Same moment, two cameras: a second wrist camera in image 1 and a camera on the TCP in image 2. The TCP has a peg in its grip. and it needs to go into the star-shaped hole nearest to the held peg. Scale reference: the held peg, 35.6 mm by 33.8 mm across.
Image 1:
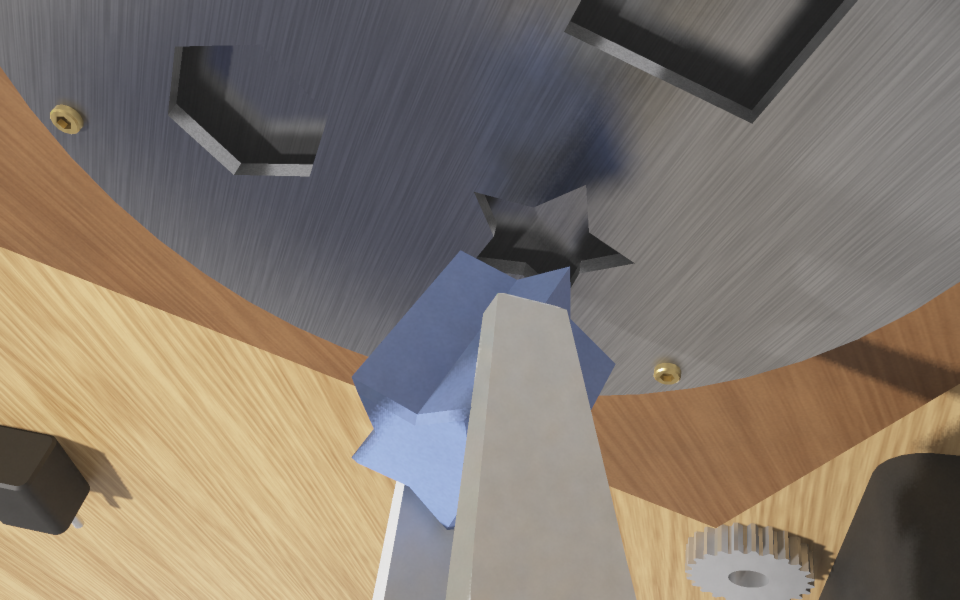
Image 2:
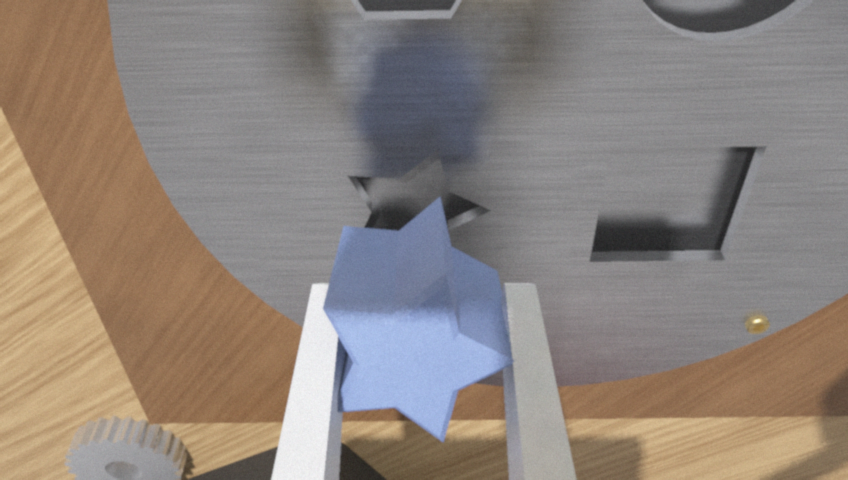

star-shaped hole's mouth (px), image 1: (543, 245)
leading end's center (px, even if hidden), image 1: (527, 319)
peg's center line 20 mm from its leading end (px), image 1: (479, 388)
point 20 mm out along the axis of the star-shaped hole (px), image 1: (527, 318)
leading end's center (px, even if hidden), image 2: (413, 268)
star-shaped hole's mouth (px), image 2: (413, 211)
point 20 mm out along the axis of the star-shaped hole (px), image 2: (413, 267)
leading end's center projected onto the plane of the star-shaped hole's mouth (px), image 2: (414, 211)
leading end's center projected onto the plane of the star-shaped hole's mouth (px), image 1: (543, 245)
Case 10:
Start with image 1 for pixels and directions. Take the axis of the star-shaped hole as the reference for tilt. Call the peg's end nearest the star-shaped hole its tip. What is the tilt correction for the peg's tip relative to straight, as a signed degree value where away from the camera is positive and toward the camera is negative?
-5°
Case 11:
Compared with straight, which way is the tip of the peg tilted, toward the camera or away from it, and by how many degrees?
Away from the camera, 5°
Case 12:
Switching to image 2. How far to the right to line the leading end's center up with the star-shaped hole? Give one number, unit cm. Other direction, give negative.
0.0
